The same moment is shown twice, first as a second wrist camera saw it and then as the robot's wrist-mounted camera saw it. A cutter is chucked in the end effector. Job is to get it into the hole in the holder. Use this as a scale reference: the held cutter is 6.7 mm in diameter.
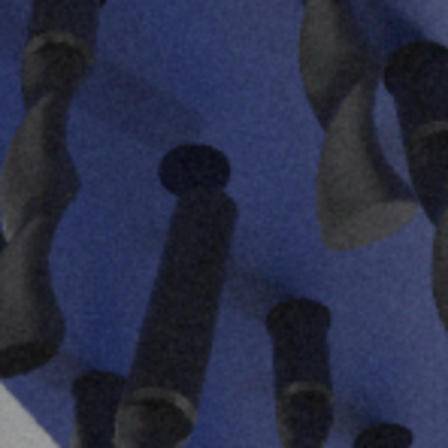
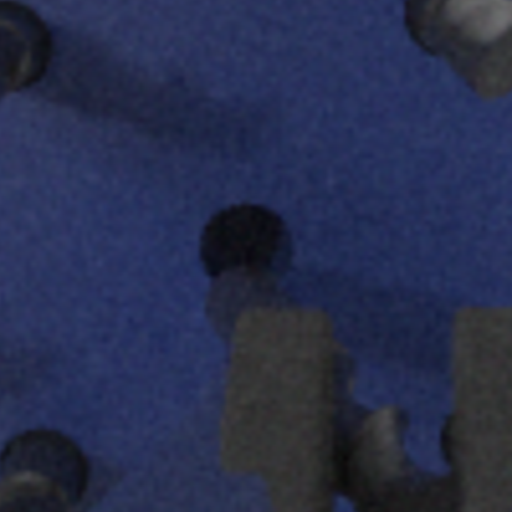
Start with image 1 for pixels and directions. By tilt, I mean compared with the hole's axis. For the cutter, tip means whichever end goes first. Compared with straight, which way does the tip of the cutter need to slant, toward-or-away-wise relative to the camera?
Toward the camera

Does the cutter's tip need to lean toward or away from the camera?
It needs to lean toward the camera.

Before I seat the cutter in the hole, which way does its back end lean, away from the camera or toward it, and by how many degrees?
Toward the camera, by 3 degrees.

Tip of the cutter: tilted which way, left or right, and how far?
8° to the right

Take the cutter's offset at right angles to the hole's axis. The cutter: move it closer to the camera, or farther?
Farther

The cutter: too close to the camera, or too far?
Too close

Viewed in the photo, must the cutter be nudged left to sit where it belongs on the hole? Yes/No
Yes
